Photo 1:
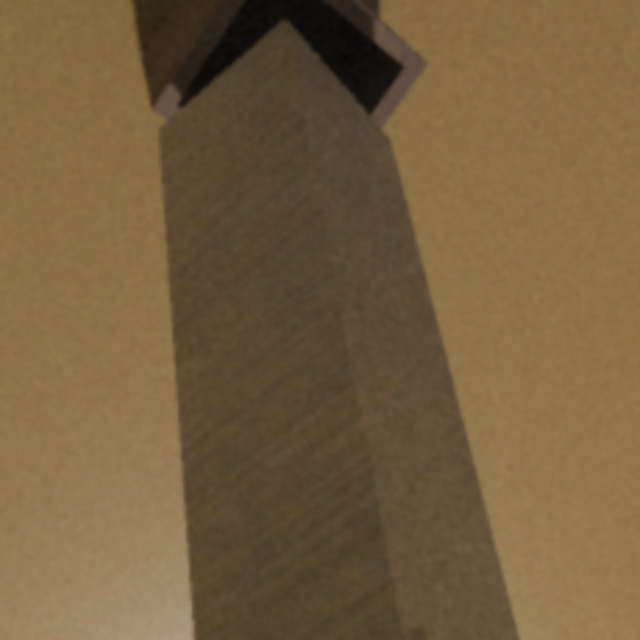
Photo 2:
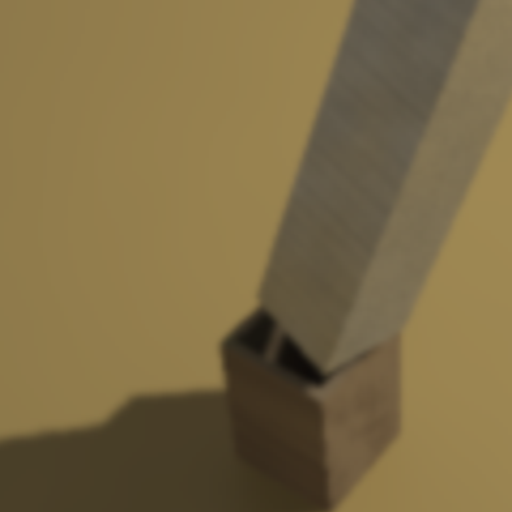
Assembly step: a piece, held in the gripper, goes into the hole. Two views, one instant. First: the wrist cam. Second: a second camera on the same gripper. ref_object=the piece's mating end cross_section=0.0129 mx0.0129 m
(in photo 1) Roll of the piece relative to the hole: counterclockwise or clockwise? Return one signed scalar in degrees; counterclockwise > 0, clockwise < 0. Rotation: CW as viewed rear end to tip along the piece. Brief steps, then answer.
Across its tip, its midline runs from (220, 176) to (332, 82)
Matched to the hole, that would run from (231, 185) to (321, 72)
So it's rolled about 12° clockwise
Final answer: -12

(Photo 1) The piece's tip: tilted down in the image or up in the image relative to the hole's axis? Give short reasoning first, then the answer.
Tip at (275, 130)
50 mm back along its center line: (349, 577)
If it were straight, that would be at (384, 339)
The difference has a component of 251.0 px down in the image
At about 17.18 px/mm, that's 251.0 / 17.18 = 14.6 mm
Its rear end leans asin(14.6 / 50) = 17° that way, so its tip points up in the image
Final answer: Up

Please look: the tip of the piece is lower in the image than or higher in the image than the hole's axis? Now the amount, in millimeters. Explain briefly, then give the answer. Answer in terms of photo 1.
Tip at (275, 130), hole at (291, 86)
Gap along the axis ≈ 4.2 mm
Pushed straight in, it lands at (269, 119)
Its miss has a component of 32.4 px down in the image
Scale that way ≈ 13.23 px/mm
Offset = 32.4 / 13.23 = 2.4 mm
Final answer: 2.4 mm lower

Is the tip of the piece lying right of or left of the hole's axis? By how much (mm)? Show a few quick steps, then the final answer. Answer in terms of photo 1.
Tip at (275, 130), hole at (291, 86)
Gap along the axis ≈ 4.2 mm
Pushed straight in, it lands at (269, 119)
Its miss has a component of 22.4 px left
Scale that way ≈ 12.4 px/mm
Offset = 22.4 / 12.4 = 1.8 mm
Final answer: 1.8 mm left
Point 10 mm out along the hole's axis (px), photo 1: (307, 111)
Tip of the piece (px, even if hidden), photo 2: (329, 317)
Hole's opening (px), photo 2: (310, 330)
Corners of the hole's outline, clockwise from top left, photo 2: (234, 340), (301, 276), (385, 320), (320, 389)
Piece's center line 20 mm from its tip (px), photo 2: (375, 201)
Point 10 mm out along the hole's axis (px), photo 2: (306, 273)
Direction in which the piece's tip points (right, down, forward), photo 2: [-0.30, 0.71, 0.64]
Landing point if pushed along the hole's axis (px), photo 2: (330, 340)

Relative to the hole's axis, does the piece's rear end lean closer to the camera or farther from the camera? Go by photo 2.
Closer
